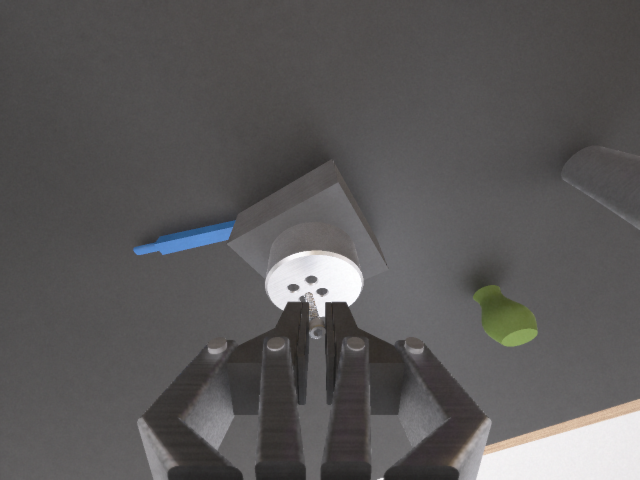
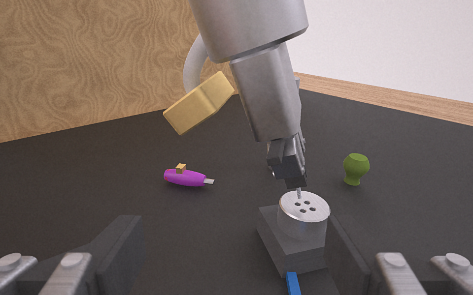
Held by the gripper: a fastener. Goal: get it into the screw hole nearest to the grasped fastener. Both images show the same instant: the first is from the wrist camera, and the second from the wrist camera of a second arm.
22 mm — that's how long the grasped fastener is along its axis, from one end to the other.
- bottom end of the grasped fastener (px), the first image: (308, 295)
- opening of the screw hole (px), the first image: (311, 280)
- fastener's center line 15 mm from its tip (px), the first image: (314, 318)
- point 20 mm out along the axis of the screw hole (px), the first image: (312, 319)
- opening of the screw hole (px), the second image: (297, 203)
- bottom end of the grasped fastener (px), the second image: (299, 198)
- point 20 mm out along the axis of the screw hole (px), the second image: (300, 185)
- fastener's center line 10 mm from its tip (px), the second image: (298, 188)
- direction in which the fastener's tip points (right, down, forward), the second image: [0.19, 0.95, 0.24]
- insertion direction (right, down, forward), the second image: [-0.05, 0.90, 0.43]
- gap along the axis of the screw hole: 7.7 mm
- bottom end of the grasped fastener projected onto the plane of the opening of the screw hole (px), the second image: (298, 205)
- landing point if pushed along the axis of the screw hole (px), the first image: (308, 282)
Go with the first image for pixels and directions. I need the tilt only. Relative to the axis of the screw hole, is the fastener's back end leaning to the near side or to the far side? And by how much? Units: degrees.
16° to the near side
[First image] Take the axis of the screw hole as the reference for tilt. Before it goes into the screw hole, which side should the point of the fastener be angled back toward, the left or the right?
It should be angled back toward the right.
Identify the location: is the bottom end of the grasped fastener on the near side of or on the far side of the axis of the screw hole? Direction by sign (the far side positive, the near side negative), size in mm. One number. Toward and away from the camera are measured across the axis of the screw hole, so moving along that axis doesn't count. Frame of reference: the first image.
0.9
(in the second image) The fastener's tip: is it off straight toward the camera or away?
Toward, by 7°.
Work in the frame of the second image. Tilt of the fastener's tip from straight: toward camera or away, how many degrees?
Toward, 7°
